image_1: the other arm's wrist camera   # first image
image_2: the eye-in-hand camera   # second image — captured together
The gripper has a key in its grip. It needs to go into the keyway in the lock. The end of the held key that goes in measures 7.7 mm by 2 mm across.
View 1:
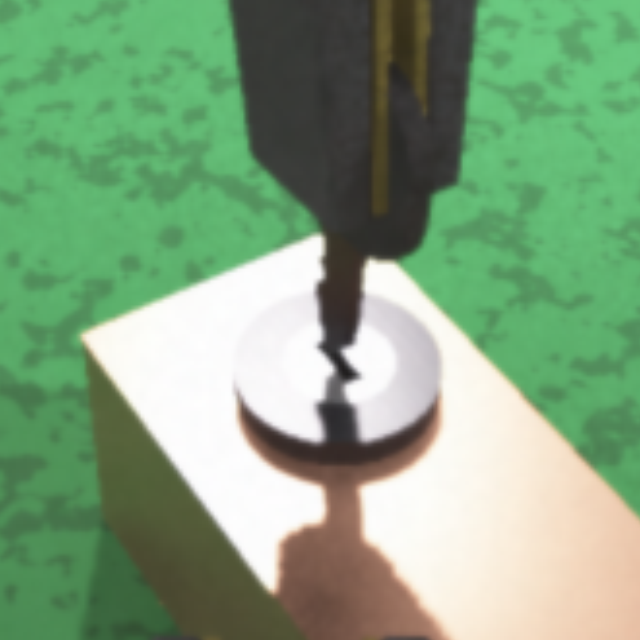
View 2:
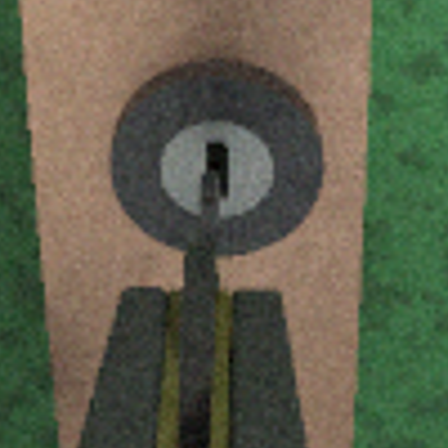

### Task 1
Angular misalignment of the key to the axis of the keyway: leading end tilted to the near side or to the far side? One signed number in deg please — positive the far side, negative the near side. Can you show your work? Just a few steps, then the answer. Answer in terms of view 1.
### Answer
If it were straight, the key would be seen about 44° from end-on
It's seen about 40° from end-on
Its back end leans 44 - 40 = 4° to the near side, so its leading end points to the far side
Answer: 4
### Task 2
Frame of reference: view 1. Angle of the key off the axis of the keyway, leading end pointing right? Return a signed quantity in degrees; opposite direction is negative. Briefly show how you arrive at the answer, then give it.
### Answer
Leading end at (332, 343)
10 mm back along its center line: (337, 288)
If it were straight, that would be at (334, 284)
The difference has a component of 3.2 px right
At about 8.55 px/mm, that's 3.2 / 8.55 = 0.4 mm
Its back end leans asin(0.4 / 10) = 2° that way, so its leading end points left
Answer: -2
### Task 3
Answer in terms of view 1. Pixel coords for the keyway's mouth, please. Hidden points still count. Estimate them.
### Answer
(338, 361)
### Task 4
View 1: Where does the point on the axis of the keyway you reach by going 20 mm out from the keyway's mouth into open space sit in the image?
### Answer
(343, 241)
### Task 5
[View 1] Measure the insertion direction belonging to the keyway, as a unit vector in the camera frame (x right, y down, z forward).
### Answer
[-0.04, 0.72, 0.70]
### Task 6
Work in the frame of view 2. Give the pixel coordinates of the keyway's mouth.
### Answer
(216, 170)
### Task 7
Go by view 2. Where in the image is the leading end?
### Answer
(210, 180)
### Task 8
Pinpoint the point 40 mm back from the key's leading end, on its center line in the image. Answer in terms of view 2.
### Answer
(199, 423)
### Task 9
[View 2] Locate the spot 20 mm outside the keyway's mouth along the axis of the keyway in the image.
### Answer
(212, 267)
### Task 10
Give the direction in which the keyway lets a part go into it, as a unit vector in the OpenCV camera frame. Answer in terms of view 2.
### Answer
[0.00, -0.42, 0.91]
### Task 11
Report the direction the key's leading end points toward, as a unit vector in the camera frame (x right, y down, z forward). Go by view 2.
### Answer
[0.00, -0.48, 0.88]
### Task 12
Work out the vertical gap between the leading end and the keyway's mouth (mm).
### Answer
3.1 mm
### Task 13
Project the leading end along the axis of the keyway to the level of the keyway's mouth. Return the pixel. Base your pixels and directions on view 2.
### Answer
(210, 166)
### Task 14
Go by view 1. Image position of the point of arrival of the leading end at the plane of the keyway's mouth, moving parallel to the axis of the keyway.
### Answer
(331, 360)
